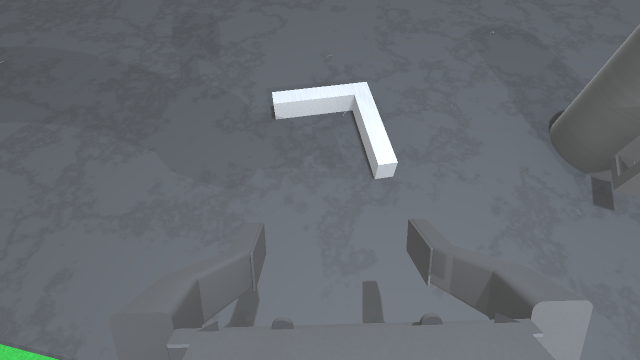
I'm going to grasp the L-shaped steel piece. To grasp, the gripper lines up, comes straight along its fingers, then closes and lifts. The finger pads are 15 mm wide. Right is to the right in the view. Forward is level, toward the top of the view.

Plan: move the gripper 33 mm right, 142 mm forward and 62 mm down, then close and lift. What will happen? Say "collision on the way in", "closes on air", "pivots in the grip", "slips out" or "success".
success

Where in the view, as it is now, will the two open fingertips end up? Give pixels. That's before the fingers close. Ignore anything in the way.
(330, 112) and (403, 110)

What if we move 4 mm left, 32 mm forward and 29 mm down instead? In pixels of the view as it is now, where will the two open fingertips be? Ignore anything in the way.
(270, 207) and (379, 204)

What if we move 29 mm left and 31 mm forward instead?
(211, 179) and (338, 176)

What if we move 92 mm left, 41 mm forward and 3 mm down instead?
(95, 166) and (216, 164)

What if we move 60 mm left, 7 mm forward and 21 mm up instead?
(106, 198) and (265, 195)
